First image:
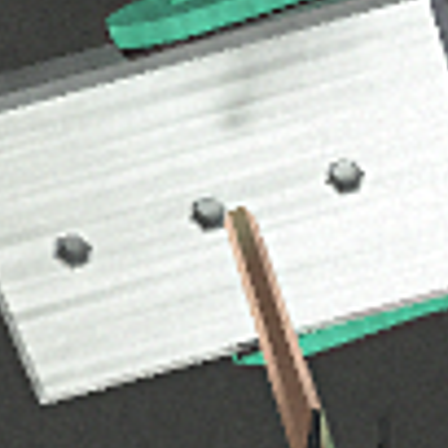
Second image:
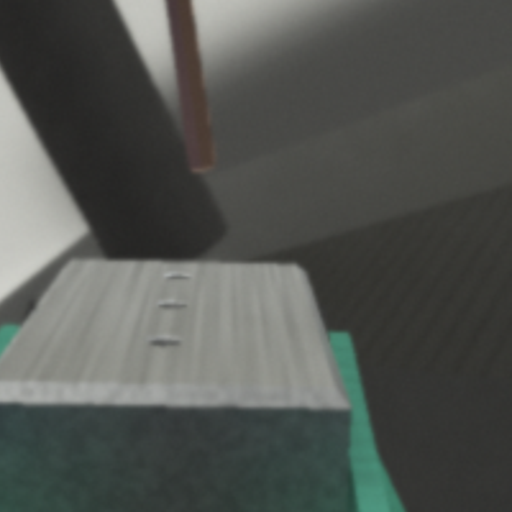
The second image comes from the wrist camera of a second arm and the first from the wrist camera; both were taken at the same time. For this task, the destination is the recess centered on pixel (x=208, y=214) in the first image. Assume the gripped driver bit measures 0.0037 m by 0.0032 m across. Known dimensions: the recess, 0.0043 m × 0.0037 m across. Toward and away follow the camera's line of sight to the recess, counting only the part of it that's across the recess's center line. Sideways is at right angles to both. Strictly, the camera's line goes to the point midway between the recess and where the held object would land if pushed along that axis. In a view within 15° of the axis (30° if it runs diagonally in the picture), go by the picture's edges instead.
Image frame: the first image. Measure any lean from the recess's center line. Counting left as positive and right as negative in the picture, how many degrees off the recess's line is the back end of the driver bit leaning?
-13.2°

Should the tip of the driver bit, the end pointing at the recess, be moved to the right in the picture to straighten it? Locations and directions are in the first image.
Yes

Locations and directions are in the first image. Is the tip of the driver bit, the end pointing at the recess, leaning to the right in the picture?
No

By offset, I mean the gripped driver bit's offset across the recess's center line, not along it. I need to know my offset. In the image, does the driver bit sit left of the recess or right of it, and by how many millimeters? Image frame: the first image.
Right of it, 4 mm

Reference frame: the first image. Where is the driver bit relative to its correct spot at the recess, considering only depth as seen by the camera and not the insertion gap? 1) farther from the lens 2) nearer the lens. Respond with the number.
2
